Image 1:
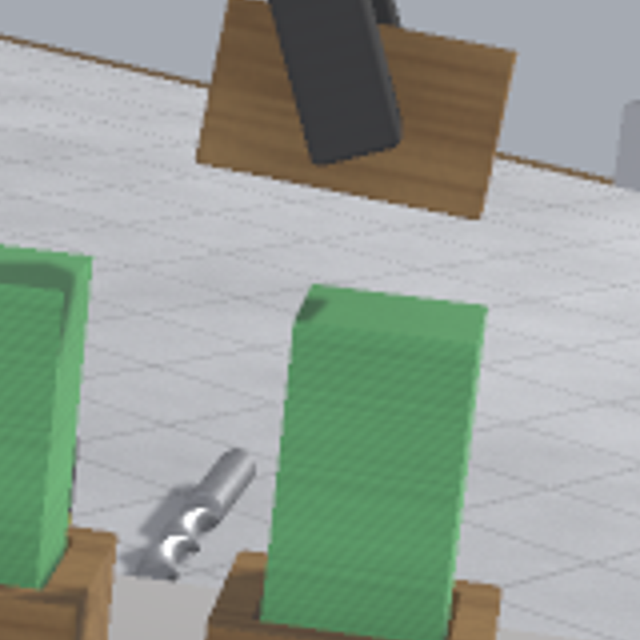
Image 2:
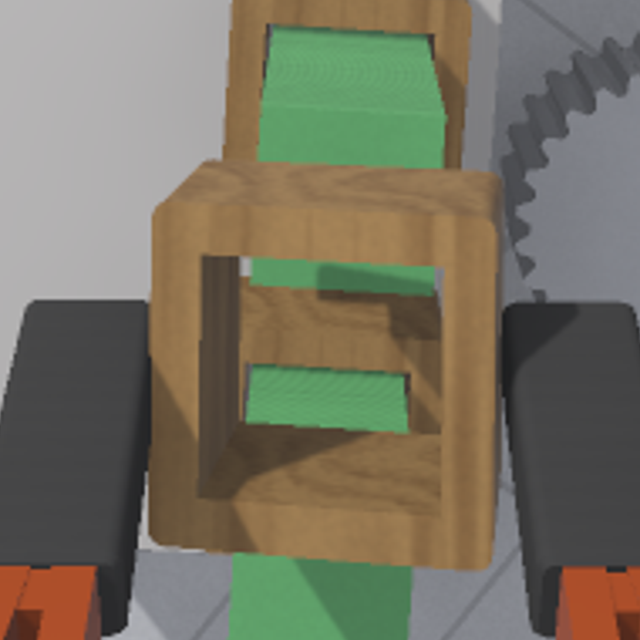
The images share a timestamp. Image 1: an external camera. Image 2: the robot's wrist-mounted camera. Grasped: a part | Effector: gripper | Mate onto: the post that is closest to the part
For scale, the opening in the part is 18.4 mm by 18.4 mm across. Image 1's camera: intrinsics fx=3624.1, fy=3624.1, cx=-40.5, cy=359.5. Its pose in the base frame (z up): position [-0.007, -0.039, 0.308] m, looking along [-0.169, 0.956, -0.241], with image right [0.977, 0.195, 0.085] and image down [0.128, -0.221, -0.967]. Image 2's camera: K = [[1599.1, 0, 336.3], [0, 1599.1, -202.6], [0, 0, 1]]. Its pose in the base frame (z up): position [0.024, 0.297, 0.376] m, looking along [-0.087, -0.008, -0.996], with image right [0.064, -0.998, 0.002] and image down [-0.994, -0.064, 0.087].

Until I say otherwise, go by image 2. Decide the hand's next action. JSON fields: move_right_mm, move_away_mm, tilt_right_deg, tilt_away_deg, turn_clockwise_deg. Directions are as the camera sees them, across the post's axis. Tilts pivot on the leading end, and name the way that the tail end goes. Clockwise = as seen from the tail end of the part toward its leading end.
{"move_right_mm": 0.2, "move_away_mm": -6.3, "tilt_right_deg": 8, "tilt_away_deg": 6, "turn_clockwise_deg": 3}
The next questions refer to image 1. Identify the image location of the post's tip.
[392, 313]
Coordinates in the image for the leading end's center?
[338, 186]
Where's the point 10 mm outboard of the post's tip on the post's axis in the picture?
[405, 208]
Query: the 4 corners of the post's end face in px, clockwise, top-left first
[312, 283], [487, 305], [477, 344], [293, 320]
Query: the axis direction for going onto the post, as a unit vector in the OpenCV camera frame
[-0.09, 0.97, 0.24]
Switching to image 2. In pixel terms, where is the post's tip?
[347, 201]
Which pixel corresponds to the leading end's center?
[347, 319]
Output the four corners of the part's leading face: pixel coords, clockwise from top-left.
[198, 157], [504, 171], [501, 485], [194, 463]
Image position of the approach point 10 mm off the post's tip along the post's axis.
[348, 241]
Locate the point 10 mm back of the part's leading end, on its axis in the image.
[330, 359]
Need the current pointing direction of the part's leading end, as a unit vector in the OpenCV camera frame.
[0.14, 0.01, 0.99]
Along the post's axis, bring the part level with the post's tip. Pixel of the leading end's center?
[346, 268]
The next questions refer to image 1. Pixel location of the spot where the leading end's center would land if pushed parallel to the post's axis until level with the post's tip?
[325, 305]
